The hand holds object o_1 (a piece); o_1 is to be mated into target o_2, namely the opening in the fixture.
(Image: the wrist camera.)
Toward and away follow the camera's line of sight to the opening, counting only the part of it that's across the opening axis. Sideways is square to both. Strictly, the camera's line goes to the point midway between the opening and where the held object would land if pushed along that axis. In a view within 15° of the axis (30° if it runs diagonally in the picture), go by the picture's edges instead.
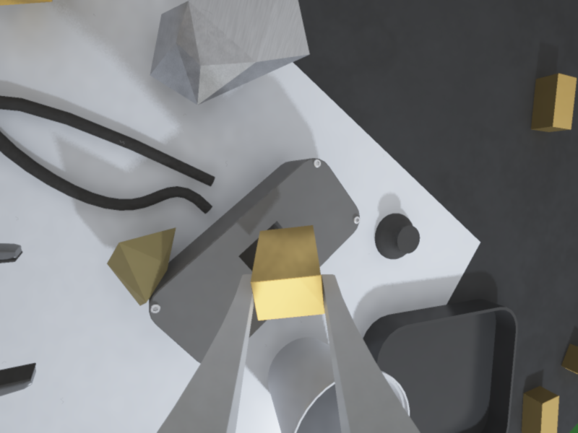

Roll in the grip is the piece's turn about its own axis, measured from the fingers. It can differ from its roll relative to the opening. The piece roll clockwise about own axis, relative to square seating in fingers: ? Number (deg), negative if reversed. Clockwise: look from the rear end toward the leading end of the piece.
-7

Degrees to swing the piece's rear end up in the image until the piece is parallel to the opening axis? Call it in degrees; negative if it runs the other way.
26

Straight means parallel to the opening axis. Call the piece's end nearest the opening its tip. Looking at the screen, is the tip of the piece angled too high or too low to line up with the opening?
Too high

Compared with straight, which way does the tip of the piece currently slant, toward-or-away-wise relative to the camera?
Away from the camera

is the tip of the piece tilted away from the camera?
yes

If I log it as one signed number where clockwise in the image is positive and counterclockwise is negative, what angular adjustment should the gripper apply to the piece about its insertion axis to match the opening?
-29°

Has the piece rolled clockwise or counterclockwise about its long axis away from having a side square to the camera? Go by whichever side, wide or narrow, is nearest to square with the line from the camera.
Counterclockwise

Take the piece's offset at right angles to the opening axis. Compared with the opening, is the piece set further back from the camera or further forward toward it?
Further back

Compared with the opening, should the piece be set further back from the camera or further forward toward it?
Further forward
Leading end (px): (288, 243)
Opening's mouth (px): (269, 251)
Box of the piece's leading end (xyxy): [260, 224, 316, 261]
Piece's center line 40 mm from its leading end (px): (288, 292)
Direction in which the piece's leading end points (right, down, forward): [0.00, -0.39, 0.92]
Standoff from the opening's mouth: 15.5 mm
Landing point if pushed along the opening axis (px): (277, 238)
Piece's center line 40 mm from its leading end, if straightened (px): (328, 262)
